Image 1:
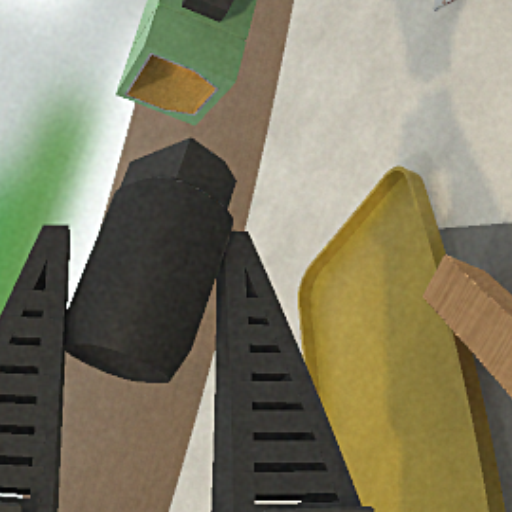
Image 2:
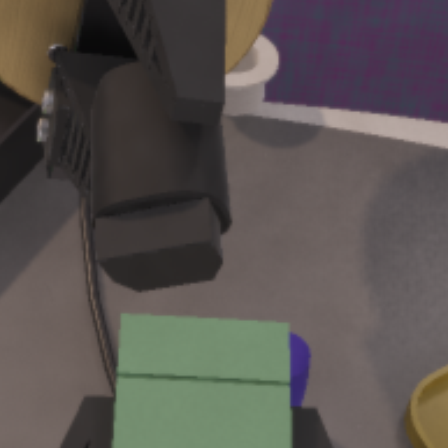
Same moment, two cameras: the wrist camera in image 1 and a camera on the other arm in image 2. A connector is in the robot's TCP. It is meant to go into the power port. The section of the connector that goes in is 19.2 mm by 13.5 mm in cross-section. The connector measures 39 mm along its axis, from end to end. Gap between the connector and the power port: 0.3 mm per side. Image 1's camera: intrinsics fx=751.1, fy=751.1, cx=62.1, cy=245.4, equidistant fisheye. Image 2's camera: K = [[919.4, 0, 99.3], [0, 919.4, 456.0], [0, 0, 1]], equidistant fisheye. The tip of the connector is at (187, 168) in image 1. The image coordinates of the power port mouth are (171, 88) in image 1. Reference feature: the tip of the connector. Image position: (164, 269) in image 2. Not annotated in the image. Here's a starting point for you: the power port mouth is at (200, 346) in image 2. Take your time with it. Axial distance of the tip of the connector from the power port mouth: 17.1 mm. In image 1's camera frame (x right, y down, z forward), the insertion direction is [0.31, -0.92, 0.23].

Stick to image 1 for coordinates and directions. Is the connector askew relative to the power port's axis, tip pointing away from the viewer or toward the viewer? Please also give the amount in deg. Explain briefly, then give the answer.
Tip at (187, 168)
30 mm back along its center line: (132, 317)
If it were straight, that would be at (140, 324)
The difference has a component of 2.8 px toward the viewer
At about 1.0 px/mm, that's 2.8 / 1.0 = 2.8 mm
Its rear end leans asin(2.8 / 30) = 5° that way, so its tip points away from the viewer
=> away, 5 deg
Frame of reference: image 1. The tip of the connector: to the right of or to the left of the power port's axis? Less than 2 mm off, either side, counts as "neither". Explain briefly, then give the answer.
Tip at (187, 168), power port at (171, 88)
Gap along the axis ≈ 17.1 mm
Pushed straight in, it lands at (209, 89)
Its miss has a component of 36.5 px to the right
Scale that way ≈ 5.16 px/mm
Offset = 36.5 / 5.16 = 7.1 mm
=> right
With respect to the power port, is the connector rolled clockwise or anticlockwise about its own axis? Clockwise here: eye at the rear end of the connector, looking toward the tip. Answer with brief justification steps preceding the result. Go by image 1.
Across its tip, its midline runs from (159, 148) to (214, 186)
Matched to the power port, that would run from (153, 152) to (219, 183)
So it's rolled about 18° clockwise
=> clockwise
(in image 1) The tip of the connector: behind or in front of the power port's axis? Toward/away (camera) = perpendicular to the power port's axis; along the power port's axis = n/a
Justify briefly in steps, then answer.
Image 1: tip at (187, 168), power port at (171, 88)
Image 2: tip at (164, 269), power port at (200, 346)
Let g be the gap along the axis, d the offset away from image 1's camera, and s the offset to the right in image 1
s ≈ 7.1 mm
In image 1 it looks 13.0 mm out along the axis: 0.89 g + 0.46 d - 0.01 s = 13.0
In image 2 it looks -6.1 mm across the axis (right is positive): 0.97 d - 0.25 s = -6.1
Solving: g = 17.0 mm, d = -4.5 mm
=> in front
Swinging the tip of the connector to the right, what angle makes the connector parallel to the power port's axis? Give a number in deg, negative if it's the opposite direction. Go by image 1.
-3
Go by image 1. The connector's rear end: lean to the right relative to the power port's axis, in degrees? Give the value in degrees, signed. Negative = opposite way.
-3
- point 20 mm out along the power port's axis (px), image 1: (143, 179)
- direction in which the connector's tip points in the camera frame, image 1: [0.37, -0.88, 0.32]
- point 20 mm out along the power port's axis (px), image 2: (202, 236)
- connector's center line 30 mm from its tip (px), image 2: (156, 123)
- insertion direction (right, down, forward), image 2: [-0.06, 0.94, -0.34]
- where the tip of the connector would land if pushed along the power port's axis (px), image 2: (161, 362)
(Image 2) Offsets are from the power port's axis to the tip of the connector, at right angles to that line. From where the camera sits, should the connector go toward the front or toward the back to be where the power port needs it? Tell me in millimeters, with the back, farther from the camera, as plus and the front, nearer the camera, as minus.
-5.9 mm
